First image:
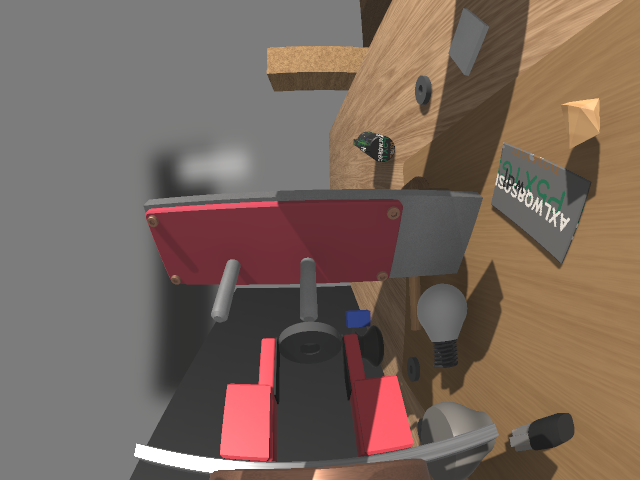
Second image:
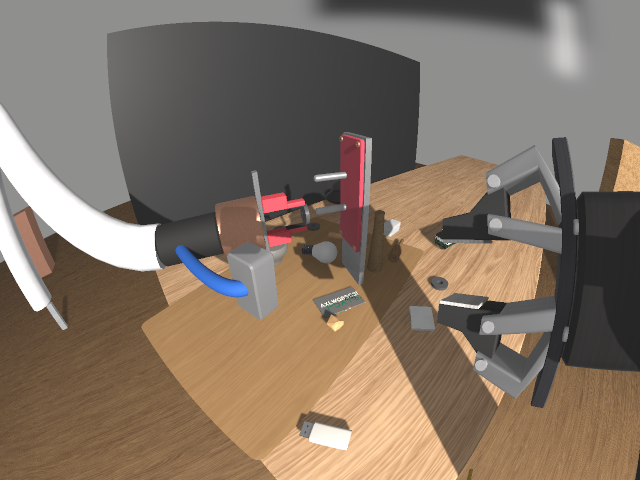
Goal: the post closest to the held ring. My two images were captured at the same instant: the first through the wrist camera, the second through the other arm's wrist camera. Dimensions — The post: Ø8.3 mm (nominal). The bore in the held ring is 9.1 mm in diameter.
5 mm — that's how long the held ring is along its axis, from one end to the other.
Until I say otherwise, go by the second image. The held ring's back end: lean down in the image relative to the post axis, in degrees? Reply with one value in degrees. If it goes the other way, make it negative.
2
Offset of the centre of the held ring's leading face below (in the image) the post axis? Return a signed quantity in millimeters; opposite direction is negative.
0.2
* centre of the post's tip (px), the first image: (308, 319)
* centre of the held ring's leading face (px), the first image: (309, 339)
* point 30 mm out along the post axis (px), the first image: (310, 379)
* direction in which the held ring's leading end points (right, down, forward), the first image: [-0.07, -0.57, 0.82]
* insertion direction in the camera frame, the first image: [-0.04, -0.58, 0.81]
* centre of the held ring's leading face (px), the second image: (306, 213)
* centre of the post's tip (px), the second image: (315, 211)
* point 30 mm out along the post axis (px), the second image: (291, 215)
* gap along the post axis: 11.0 mm
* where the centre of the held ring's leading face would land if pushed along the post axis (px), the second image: (315, 211)
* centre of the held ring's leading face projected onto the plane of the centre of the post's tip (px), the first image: (309, 319)
